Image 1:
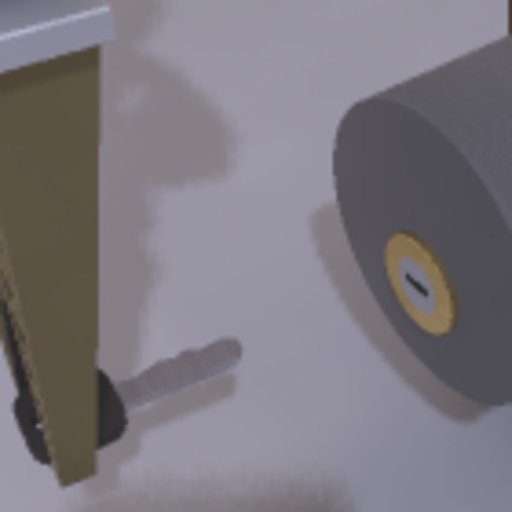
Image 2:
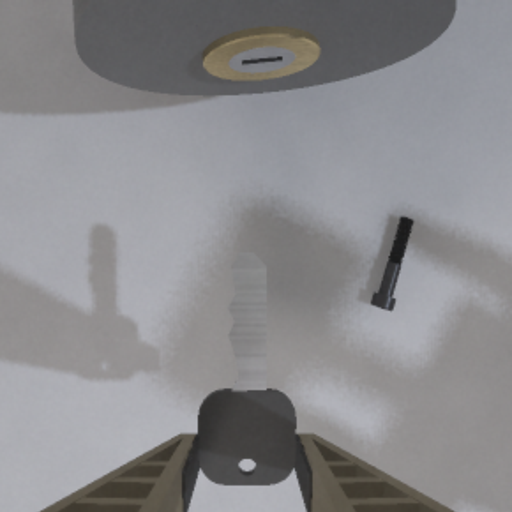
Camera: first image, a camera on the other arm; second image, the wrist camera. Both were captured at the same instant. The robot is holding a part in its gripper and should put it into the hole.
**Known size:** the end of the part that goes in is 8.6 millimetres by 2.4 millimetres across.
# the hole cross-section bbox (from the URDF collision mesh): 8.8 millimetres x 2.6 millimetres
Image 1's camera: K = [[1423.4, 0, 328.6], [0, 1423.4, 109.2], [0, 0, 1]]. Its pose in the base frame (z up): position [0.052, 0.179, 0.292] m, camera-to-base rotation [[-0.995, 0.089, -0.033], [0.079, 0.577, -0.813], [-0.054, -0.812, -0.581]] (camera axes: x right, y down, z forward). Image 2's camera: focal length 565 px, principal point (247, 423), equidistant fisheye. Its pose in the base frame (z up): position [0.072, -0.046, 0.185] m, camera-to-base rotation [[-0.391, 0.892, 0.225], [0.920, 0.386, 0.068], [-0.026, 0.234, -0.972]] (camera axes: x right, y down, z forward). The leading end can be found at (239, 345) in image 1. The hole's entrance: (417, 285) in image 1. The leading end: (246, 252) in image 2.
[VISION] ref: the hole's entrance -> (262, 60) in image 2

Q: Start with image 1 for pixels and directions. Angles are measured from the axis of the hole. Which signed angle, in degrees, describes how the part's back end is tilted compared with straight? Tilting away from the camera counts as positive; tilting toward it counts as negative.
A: +4°
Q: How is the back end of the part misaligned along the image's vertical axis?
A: Tilted up
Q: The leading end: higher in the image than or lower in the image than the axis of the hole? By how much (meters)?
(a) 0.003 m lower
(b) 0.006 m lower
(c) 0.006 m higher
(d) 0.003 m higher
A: c
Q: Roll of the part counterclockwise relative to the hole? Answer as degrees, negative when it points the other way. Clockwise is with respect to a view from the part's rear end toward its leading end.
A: -2
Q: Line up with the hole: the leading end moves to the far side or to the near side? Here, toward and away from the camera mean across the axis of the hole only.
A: Near side
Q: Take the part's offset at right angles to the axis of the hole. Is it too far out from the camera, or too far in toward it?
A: Too far out from the camera, 6 mm.
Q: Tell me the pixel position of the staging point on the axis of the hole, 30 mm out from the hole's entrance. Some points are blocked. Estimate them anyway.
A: (310, 341)
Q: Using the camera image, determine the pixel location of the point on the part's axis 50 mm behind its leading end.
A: (26, 431)
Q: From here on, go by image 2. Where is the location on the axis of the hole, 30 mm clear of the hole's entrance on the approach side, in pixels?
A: (279, 187)
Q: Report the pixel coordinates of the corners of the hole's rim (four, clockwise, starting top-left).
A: (241, 60), (282, 56), (282, 60), (242, 64)
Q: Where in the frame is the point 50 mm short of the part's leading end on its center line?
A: (247, 479)
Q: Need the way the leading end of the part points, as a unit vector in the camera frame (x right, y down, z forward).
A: [-0.01, -0.97, -0.23]
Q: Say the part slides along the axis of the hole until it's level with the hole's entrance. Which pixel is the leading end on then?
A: (222, 65)
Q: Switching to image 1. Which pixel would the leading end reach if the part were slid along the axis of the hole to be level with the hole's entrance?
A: (394, 265)
